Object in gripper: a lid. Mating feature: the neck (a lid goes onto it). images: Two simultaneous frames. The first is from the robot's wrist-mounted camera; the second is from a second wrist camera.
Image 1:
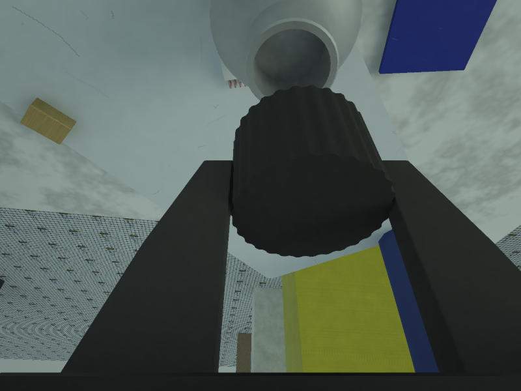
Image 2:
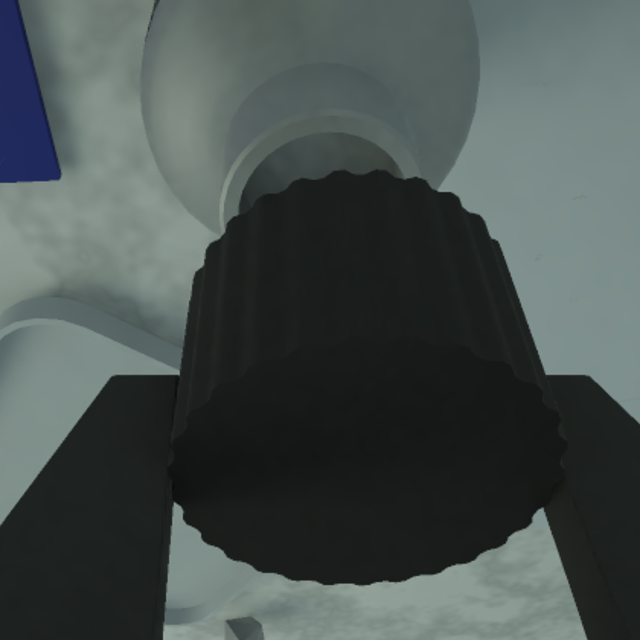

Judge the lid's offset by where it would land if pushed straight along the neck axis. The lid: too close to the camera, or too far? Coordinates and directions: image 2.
Too close
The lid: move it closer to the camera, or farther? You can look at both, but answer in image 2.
Farther
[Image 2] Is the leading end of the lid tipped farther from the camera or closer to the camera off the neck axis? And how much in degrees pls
0 degrees
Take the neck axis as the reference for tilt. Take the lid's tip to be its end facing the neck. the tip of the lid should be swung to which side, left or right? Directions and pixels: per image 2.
left
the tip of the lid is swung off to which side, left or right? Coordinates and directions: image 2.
right
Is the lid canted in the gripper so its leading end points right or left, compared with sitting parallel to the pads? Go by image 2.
right
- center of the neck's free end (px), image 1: (291, 70)
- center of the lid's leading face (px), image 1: (298, 145)
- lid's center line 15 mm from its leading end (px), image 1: (305, 184)
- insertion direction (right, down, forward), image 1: [0.00, -0.75, 0.66]
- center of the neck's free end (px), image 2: (323, 217)
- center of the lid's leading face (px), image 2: (345, 318)
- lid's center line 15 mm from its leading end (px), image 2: (353, 410)
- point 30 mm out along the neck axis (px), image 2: (340, 345)
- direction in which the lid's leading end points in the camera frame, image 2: [0.03, -0.76, 0.65]
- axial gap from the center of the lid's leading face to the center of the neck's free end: 32.3 mm
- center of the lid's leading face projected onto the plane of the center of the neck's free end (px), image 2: (324, 180)
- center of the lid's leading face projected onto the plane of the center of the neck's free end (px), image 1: (290, 86)
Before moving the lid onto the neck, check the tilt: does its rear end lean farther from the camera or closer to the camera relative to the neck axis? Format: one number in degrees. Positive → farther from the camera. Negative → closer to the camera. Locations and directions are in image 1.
0
